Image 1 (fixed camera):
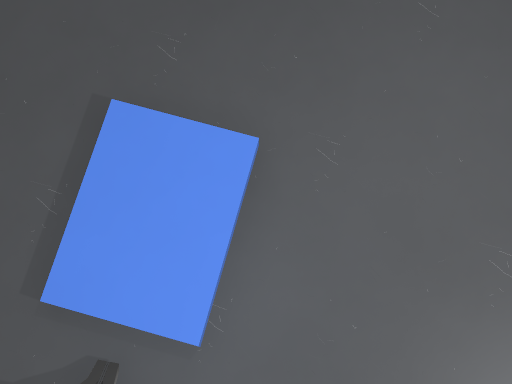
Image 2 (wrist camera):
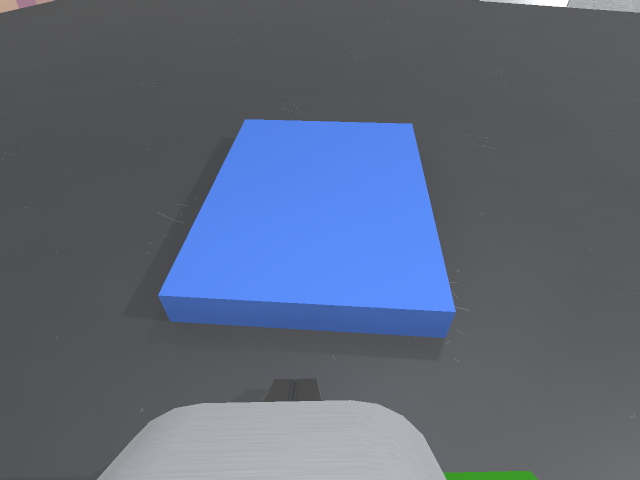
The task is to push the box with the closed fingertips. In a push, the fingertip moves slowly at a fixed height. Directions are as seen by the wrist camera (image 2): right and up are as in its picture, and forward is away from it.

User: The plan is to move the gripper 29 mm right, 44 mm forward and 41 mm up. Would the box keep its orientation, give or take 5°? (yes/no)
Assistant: no
